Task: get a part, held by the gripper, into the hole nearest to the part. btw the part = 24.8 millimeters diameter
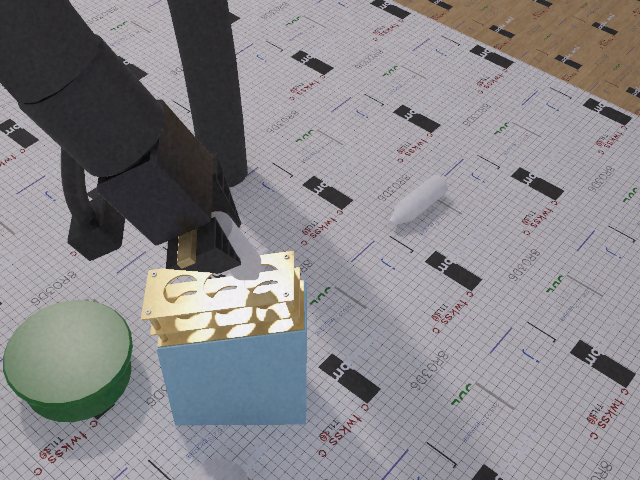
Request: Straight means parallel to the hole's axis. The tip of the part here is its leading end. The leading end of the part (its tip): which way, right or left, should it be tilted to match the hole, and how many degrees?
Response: Left, 8.9°
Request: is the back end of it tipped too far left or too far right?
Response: left
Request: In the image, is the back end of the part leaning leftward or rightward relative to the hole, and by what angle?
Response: Leftward, 8.9°
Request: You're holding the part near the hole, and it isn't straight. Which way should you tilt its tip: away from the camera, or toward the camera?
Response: toward
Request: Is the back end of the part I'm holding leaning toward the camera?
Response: Yes.
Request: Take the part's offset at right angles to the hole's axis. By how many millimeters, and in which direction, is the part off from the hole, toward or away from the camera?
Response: 2.3 mm away from the camera
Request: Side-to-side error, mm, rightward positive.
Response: -4.1 mm
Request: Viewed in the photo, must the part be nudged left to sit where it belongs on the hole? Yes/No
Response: No
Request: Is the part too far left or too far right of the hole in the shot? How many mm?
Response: Left, 4.1 mm
